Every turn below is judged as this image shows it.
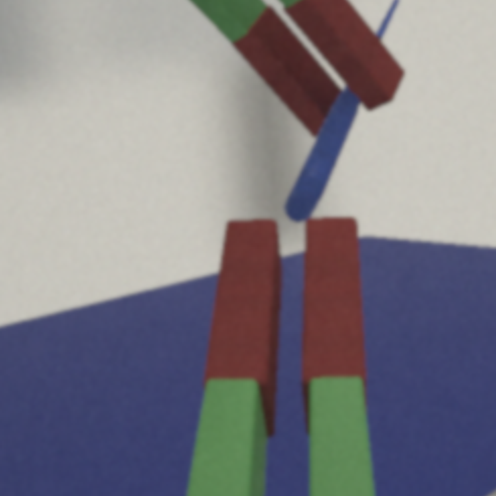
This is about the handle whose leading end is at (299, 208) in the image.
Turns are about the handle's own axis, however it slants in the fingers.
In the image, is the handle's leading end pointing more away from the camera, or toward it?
toward
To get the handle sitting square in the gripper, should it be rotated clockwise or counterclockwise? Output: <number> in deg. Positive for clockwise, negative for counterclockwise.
28.5
